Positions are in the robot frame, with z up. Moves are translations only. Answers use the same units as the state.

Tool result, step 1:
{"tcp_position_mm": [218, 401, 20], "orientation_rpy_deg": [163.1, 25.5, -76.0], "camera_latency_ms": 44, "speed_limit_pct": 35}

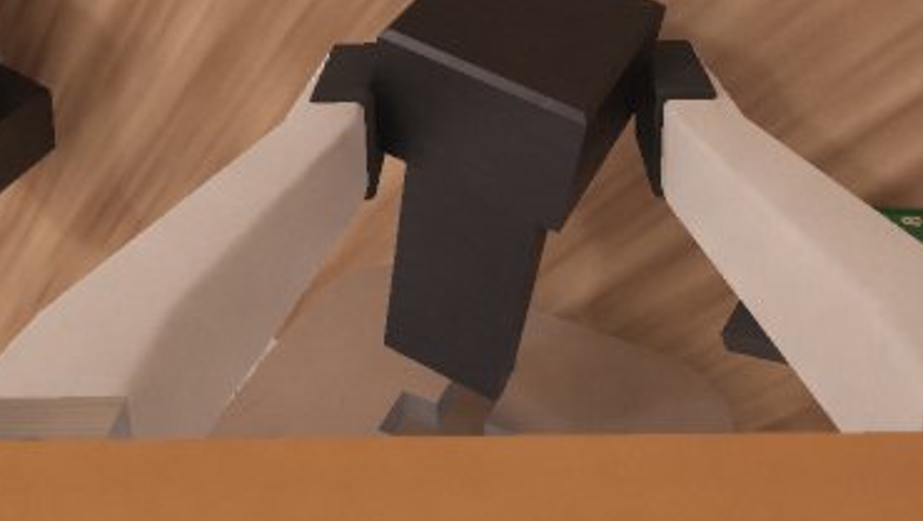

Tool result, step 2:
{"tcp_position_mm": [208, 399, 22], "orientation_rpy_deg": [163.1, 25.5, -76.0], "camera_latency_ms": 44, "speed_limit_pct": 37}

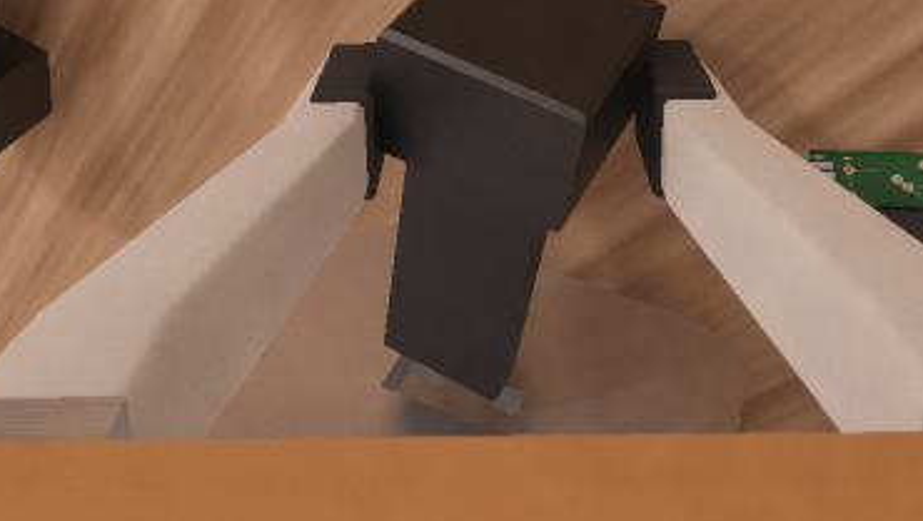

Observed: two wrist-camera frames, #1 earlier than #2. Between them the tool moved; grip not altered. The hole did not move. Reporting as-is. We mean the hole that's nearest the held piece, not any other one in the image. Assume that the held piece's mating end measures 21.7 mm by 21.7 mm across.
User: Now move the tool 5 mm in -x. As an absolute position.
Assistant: [203, 399, 22]
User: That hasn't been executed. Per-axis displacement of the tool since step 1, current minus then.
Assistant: [-10, -2, 2]
